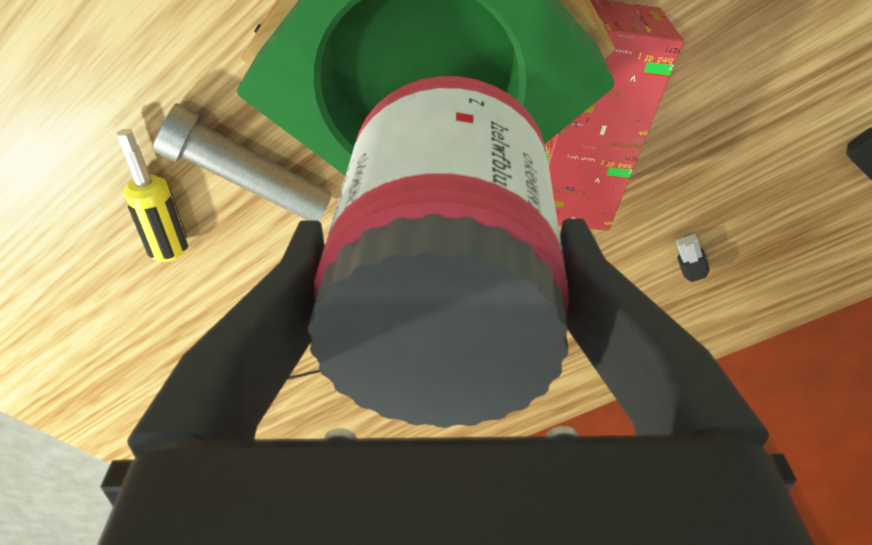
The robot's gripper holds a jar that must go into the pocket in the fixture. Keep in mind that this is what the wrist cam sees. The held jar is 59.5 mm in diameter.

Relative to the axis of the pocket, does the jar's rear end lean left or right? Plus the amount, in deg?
2.2° left
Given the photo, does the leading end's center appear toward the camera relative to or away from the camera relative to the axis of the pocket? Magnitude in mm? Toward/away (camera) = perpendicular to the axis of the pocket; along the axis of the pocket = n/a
11 mm away
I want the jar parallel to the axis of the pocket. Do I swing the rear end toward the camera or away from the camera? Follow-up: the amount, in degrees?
0.3° away
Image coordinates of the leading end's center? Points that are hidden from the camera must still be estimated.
(449, 164)
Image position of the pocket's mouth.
(419, 90)
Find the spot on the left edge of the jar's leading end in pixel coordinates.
(361, 159)
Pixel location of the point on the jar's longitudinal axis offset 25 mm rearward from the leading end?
(446, 211)
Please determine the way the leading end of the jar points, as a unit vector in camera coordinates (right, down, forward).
[0.05, -0.66, 0.75]
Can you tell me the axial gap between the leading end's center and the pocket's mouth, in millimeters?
28
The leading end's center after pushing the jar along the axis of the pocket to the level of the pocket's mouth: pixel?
(449, 121)
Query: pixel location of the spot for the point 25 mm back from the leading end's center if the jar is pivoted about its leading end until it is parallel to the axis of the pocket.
(450, 212)
